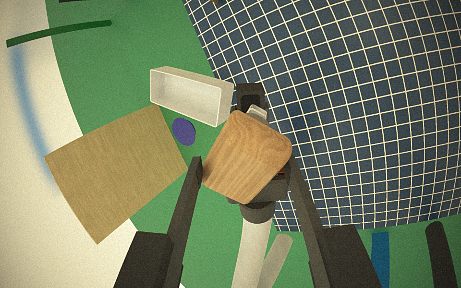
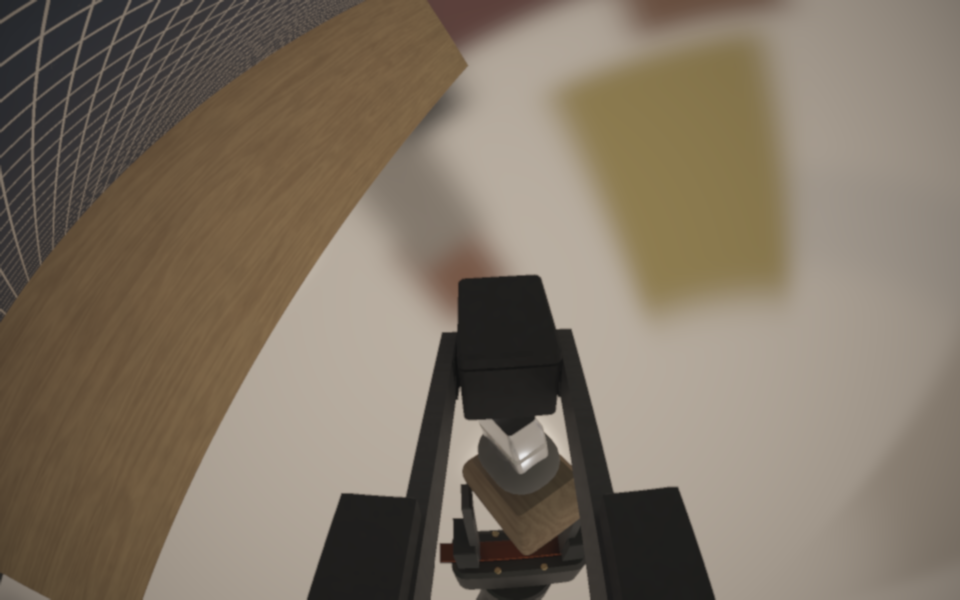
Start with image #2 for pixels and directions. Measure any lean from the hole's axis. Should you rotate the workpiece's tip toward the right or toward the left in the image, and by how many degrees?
Toward the right, 10°
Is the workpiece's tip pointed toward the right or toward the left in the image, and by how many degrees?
Toward the left, 10°
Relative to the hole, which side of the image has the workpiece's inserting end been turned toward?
Left
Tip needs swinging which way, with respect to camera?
Away from the camera.
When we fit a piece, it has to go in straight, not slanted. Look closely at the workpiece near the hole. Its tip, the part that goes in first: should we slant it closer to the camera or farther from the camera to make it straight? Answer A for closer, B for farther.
B
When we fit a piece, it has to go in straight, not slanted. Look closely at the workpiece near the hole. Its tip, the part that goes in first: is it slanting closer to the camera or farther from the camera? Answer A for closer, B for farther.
A
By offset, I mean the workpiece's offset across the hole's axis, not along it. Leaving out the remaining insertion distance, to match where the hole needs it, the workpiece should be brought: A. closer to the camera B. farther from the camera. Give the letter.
A
